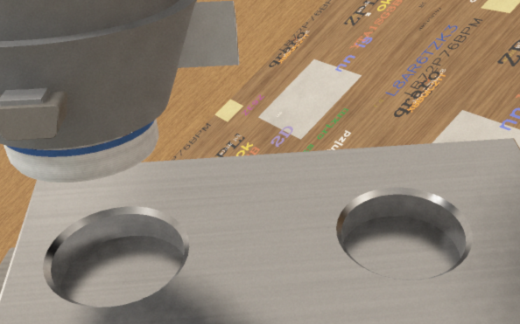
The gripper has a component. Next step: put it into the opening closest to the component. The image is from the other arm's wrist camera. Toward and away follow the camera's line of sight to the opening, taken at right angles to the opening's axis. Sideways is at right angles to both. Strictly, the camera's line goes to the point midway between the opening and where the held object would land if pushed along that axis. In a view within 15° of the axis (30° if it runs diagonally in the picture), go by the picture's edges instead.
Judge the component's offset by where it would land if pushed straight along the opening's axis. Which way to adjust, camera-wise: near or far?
Near.

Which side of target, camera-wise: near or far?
Far.

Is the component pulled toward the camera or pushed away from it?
pushed

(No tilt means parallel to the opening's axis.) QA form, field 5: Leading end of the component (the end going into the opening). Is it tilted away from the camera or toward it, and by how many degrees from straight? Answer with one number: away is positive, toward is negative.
-8°

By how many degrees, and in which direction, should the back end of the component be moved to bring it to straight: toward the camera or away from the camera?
8°, toward the camera

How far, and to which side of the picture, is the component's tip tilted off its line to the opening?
3° to the left
